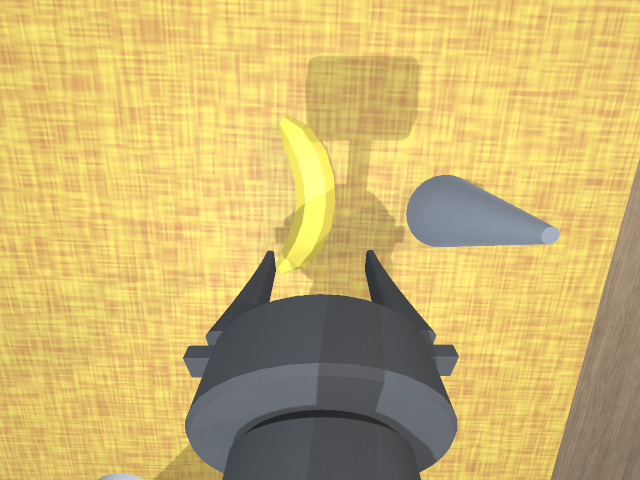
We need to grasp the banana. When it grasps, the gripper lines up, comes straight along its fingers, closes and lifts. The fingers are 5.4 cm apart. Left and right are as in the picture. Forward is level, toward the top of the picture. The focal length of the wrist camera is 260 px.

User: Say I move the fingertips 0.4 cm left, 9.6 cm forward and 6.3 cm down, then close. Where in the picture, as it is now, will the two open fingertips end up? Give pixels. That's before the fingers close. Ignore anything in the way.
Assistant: [279, 115] and [350, 115]

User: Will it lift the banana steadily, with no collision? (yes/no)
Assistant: no
